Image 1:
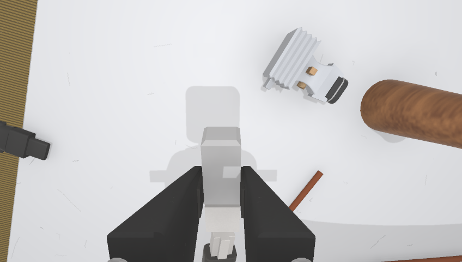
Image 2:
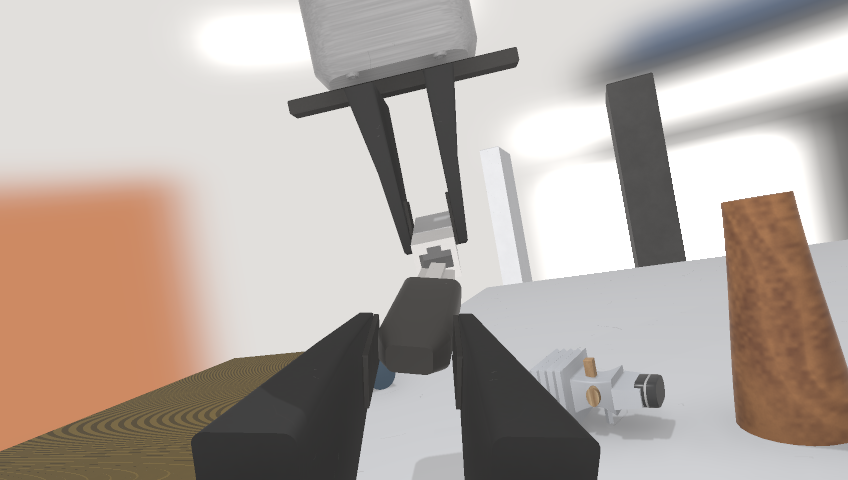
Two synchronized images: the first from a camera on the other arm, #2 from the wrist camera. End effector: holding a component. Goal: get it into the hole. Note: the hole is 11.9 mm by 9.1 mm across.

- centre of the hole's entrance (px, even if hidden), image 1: (223, 219)
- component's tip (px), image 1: (223, 232)
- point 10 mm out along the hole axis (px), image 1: (223, 233)
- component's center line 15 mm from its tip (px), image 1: (220, 250)
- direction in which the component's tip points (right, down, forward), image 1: [0.14, -0.88, -0.46]
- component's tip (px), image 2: (438, 277)
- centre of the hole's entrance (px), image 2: (436, 261)
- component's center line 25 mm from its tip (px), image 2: (427, 307)
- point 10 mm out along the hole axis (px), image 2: (436, 269)
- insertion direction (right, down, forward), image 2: [0.02, -0.26, 0.97]
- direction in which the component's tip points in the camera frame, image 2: [0.15, -0.28, 0.95]
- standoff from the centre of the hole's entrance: 0.0119 m
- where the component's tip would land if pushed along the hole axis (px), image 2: (437, 267)
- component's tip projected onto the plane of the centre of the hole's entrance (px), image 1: (223, 216)
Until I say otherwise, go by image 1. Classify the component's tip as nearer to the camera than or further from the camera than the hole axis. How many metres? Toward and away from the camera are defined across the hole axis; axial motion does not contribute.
0.0023 m further
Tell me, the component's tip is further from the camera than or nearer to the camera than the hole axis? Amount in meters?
0.0023 m further
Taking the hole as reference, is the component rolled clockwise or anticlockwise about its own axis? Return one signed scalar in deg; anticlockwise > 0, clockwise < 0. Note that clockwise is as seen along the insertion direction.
-12.7
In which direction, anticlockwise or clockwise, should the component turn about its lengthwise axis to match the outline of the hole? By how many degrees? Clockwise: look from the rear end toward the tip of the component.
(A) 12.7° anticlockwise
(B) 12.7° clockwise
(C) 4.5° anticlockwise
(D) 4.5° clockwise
A
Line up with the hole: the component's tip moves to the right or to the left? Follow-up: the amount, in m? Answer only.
0.0001 m left
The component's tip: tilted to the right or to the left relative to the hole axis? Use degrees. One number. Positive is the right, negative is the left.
7.9
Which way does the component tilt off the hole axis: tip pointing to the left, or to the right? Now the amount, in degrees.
7.9° right
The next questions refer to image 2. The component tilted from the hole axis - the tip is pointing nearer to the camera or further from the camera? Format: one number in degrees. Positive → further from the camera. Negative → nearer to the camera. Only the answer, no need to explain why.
-1.2
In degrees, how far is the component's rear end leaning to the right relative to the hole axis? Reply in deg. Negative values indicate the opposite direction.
-7.8
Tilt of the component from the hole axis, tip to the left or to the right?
right
